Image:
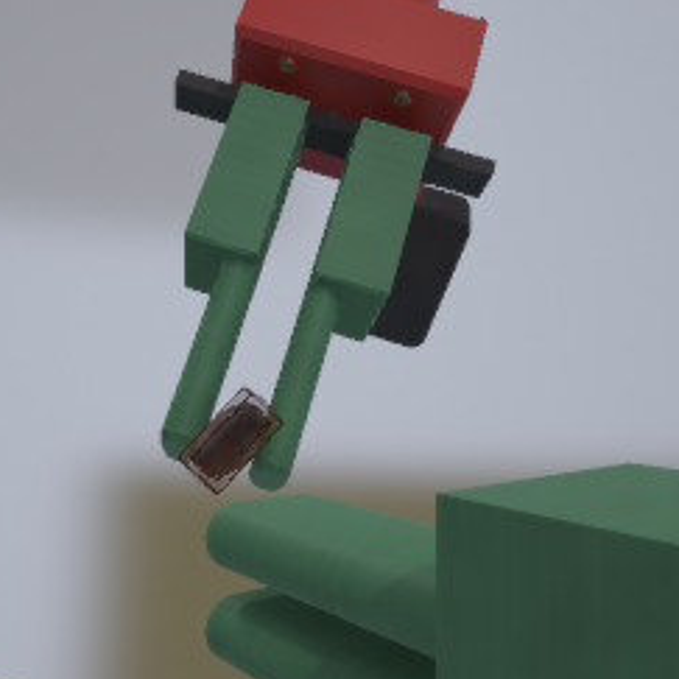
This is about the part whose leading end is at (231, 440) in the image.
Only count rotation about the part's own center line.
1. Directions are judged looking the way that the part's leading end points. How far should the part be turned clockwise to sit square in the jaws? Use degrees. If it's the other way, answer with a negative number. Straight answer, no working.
+26
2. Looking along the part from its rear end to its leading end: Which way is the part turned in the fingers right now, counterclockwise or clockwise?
Counterclockwise
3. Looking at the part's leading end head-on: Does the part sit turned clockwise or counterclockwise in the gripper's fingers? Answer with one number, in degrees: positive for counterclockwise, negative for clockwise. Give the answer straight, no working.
-26
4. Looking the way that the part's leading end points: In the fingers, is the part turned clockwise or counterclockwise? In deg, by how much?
Counterclockwise, 26°
